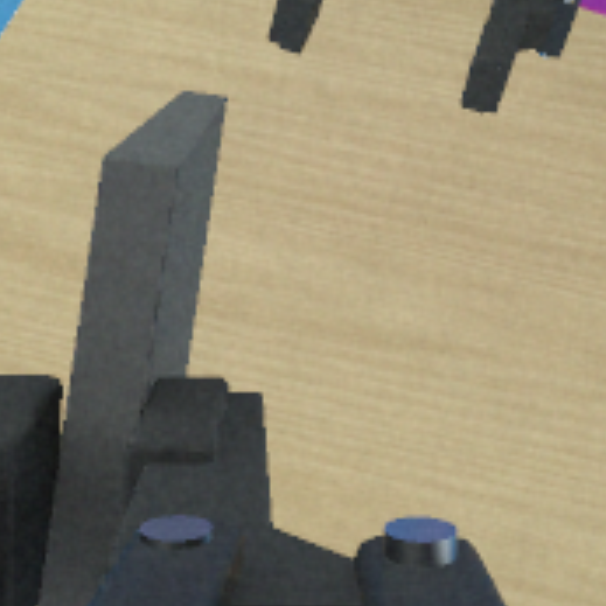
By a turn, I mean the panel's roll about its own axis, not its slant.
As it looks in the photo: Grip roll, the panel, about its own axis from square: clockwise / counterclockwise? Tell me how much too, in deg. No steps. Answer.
8° clockwise
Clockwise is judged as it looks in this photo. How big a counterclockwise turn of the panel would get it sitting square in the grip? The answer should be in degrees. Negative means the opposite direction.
8
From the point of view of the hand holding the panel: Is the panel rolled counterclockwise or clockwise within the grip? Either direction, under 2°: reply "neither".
Clockwise
